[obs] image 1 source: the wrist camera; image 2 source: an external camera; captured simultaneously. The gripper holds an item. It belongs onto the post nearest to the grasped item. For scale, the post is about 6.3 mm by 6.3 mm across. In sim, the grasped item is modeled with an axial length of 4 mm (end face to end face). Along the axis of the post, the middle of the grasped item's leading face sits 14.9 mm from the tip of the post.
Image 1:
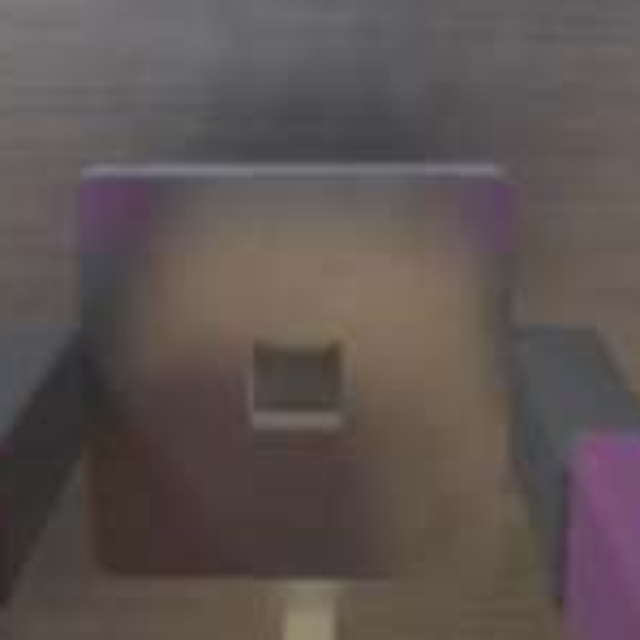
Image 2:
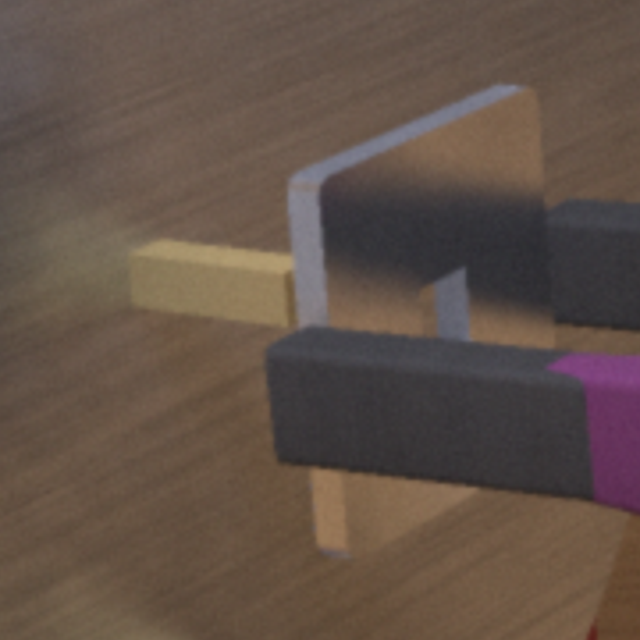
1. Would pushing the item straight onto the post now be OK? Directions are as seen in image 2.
Yes. It's lined up and straight, so push it straight on.
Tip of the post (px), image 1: (301, 322)
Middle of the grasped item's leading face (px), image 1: (296, 371)
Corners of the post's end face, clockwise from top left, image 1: (273, 294), (329, 294), (329, 349), (273, 349)
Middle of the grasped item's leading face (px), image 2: (412, 314)
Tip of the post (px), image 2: (302, 292)
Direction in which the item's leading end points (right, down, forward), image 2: [-0.82, -0.07, 0.57]
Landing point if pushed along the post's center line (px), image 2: (302, 299)
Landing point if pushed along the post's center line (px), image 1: (301, 329)
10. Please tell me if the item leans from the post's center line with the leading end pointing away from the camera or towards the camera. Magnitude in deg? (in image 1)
0°
